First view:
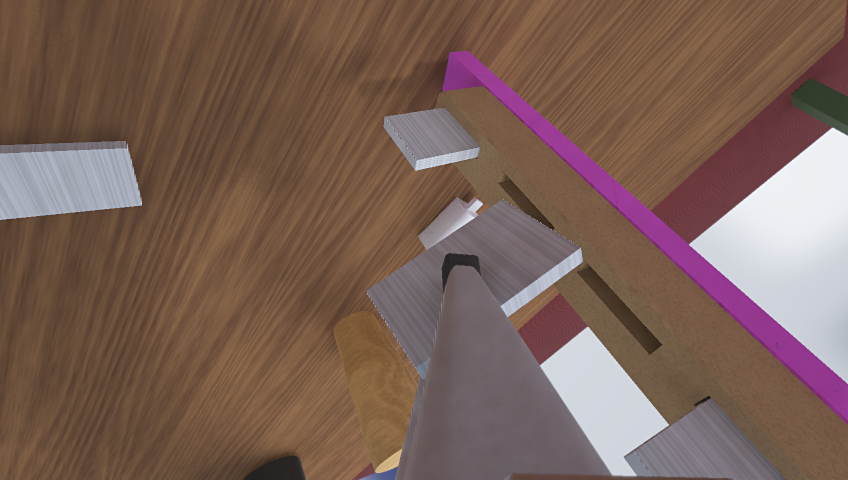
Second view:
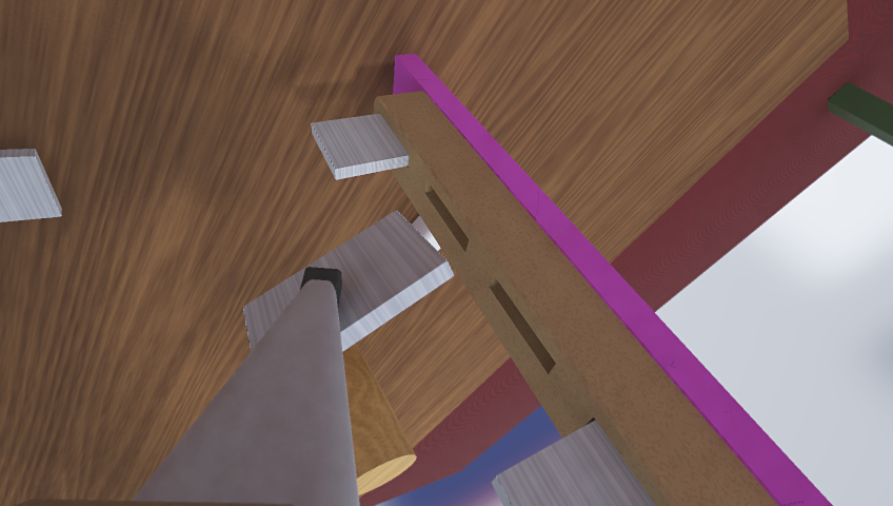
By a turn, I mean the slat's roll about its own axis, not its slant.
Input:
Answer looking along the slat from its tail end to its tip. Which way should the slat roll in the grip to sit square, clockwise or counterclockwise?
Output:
clockwise
